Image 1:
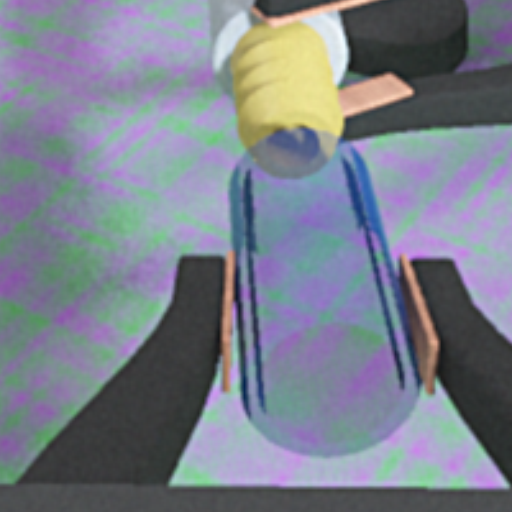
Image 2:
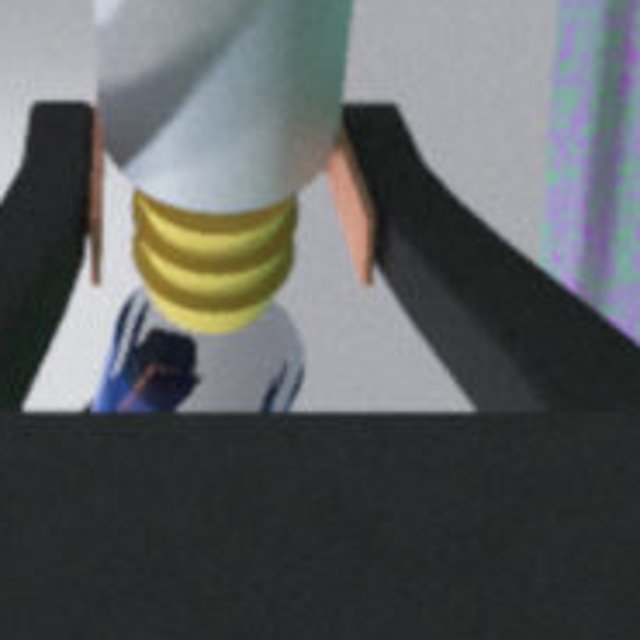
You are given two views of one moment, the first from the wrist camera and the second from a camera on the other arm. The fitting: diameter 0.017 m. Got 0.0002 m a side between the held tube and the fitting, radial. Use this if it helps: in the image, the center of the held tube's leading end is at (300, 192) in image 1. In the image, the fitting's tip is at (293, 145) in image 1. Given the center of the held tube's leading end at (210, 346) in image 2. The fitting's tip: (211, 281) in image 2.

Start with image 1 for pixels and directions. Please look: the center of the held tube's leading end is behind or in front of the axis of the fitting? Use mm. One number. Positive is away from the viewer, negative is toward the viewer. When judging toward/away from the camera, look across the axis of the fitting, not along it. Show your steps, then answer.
Image 1: leading end at (300, 192), fitting at (293, 145)
Image 2: leading end at (210, 346), fitting at (211, 281)
Let g be the gap along the axis, d the offset away from image 1's camera, and s the offset to the right in image 1
s ≈ 0.0 mm
In image 1 it looks 7.0 mm out along the axis: 0.59 g + 0.81 d = 7.0
In image 2 it looks 0.1 mm across the axis (right is positive): 0.99 d - 0.12 s = 0.1
Solving: g = 11.7 mm, d = 0.1 mm
Answer: 0.1
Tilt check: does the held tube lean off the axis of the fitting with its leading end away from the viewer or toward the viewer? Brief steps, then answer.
If it were straight, the held tube would be seen about 38° from end-on
It's seen about 28° from end-on
Its rear end leans 38 - 28 = 10° toward the viewer, so its leading end points away from the viewer
Answer: Away
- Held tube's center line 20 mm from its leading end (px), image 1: (311, 261)
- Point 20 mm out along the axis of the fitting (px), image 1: (305, 227)
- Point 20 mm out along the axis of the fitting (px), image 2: (207, 390)
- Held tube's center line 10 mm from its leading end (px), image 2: (192, 396)
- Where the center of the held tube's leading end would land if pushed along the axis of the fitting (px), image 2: (212, 281)
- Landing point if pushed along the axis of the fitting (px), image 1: (293, 146)
